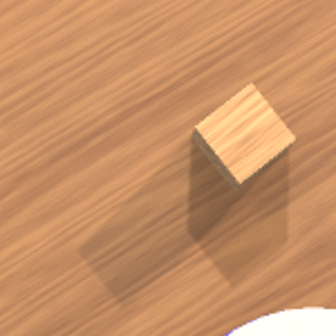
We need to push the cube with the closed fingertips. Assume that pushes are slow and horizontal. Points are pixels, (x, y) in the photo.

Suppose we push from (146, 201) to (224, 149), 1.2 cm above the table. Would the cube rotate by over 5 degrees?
No
